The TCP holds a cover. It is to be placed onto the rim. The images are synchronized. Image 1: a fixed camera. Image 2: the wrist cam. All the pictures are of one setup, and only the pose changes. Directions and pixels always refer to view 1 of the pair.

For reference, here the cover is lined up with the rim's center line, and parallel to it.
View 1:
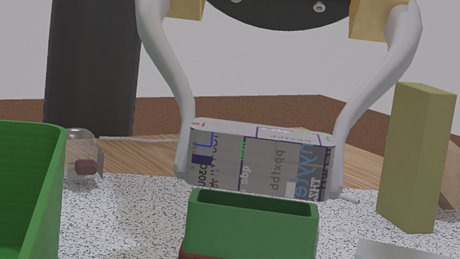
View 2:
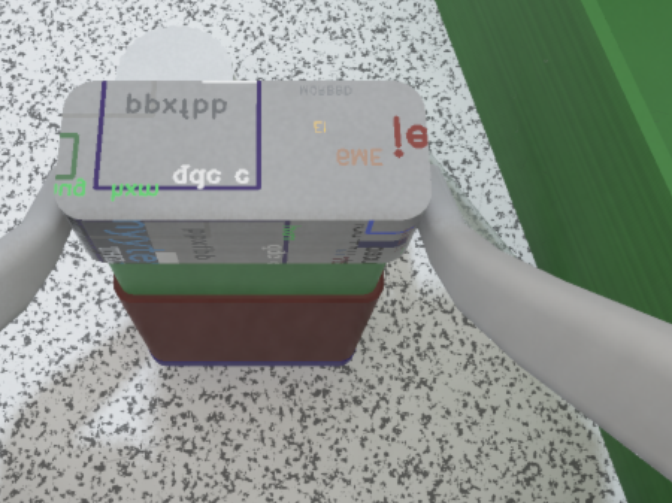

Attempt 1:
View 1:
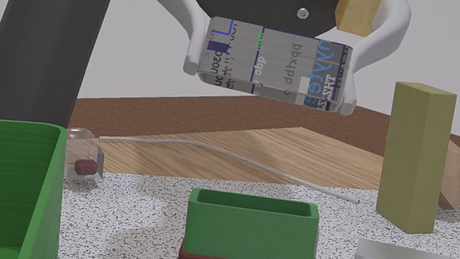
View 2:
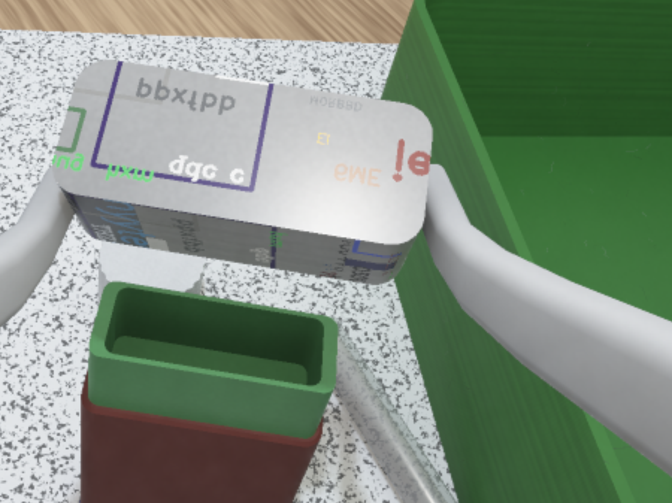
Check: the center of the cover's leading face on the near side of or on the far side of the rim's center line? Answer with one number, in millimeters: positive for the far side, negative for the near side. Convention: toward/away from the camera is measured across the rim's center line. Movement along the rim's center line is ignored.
0.1
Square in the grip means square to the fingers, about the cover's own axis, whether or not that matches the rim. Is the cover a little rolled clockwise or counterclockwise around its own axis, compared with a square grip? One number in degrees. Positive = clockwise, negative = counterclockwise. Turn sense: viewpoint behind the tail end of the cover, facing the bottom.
10
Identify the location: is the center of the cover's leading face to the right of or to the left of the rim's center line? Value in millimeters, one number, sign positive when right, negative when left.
-0.1

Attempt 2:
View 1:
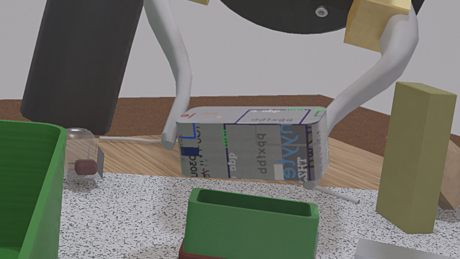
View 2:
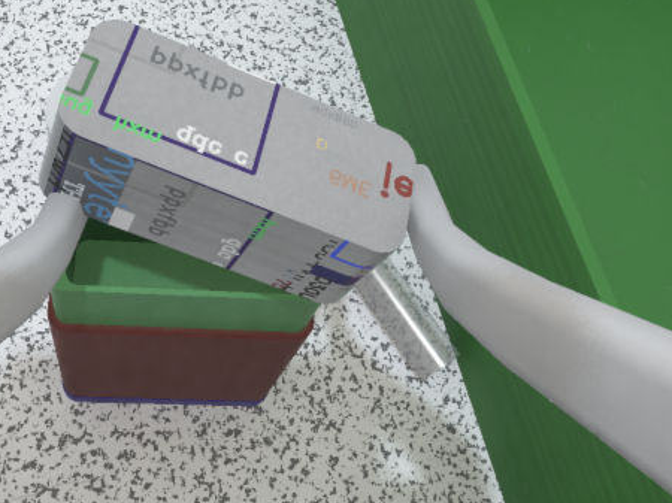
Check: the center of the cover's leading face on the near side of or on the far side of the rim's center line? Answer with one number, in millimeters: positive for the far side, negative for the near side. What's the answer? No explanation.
-2.5
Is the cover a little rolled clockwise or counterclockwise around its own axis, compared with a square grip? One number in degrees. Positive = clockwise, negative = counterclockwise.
13
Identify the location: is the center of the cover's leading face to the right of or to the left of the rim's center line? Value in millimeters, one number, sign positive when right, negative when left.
-1.0

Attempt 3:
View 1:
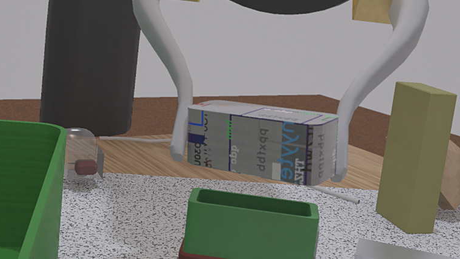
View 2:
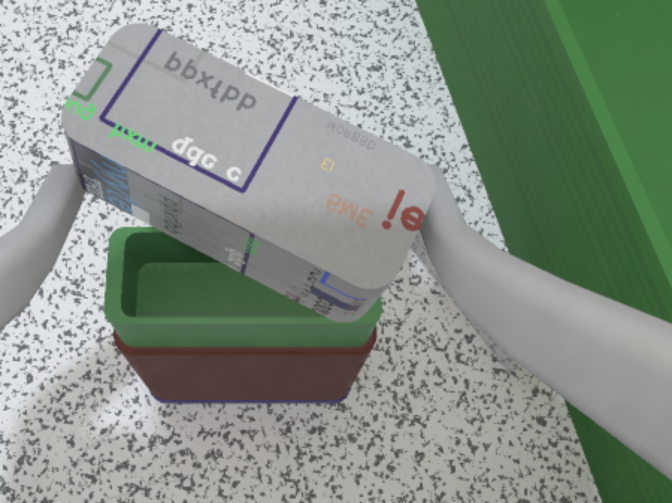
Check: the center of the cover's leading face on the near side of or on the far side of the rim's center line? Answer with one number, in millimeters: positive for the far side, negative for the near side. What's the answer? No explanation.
-6.4
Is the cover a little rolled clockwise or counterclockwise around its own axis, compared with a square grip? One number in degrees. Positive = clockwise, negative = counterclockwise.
27
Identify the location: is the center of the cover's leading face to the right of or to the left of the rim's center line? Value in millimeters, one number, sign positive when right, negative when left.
0.3

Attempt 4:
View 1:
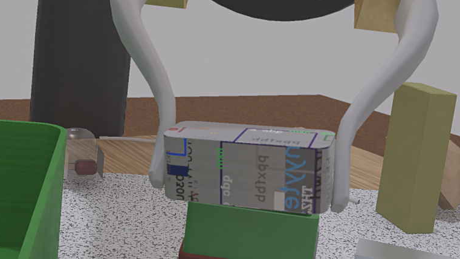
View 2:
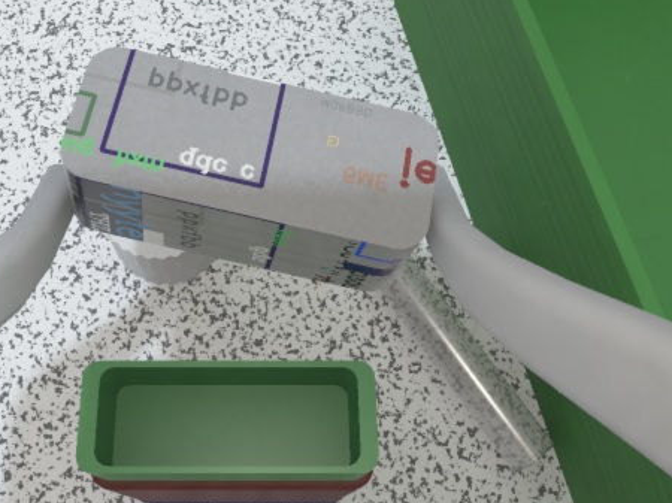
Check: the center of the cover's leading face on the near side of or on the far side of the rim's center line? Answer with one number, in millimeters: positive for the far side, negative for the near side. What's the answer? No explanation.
-26.1
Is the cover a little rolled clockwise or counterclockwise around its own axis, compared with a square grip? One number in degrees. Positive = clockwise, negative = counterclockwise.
11
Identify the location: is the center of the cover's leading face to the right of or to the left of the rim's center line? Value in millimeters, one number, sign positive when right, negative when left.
-1.7
